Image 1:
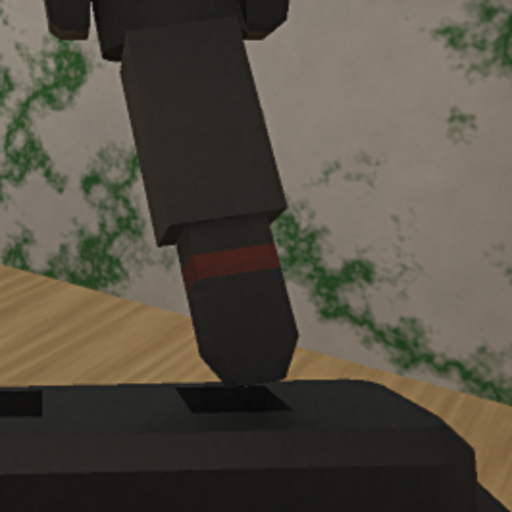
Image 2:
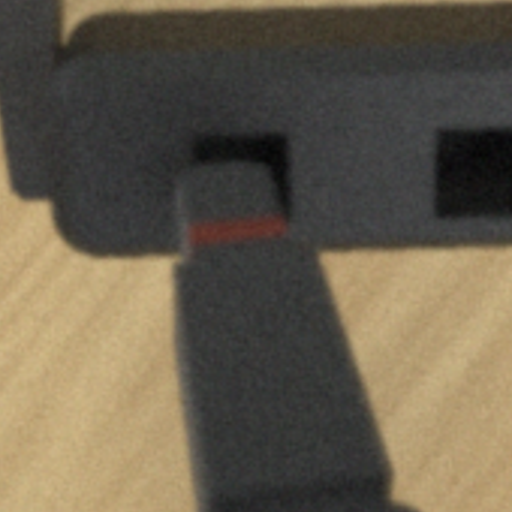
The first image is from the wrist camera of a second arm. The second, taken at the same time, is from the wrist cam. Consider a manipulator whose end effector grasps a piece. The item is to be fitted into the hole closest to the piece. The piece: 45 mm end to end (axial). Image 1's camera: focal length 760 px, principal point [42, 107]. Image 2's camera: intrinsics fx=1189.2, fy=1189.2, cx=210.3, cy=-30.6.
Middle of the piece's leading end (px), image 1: [255, 383]
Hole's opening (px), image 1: [230, 398]
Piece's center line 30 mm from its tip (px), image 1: [181, 71]
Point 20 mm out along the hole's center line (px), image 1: [219, 165]
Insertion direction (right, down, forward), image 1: [0.02, 0.99, -0.11]
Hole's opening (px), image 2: [242, 180]
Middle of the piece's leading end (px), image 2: [217, 184]
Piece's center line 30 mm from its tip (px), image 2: [289, 493]
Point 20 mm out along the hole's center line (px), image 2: [255, 294]
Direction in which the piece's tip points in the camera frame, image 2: [-0.14, -0.47, 0.87]
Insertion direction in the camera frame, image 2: [-0.02, -0.21, 0.98]
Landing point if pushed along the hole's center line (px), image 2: [216, 178]
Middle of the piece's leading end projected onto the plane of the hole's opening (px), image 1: [256, 398]

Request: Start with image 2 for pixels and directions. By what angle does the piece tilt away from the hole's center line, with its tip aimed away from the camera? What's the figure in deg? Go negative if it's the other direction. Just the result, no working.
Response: -17

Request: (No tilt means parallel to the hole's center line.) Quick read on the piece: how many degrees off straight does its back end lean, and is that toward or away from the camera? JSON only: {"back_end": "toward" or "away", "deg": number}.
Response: {"back_end": "away", "deg": 17}

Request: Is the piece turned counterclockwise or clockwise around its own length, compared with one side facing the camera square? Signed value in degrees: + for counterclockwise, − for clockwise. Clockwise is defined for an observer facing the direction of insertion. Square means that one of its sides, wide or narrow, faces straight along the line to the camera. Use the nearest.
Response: -10

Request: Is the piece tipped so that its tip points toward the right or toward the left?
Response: Its tip points toward the left.

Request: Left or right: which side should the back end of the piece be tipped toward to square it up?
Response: Left

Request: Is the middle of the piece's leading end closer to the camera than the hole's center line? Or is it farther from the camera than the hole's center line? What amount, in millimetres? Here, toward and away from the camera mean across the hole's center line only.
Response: 0 mm

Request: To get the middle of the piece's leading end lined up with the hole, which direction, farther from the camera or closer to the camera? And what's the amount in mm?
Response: 0 mm

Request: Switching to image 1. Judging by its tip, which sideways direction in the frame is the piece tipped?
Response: Right

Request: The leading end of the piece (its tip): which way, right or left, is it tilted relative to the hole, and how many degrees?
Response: Right, 11°
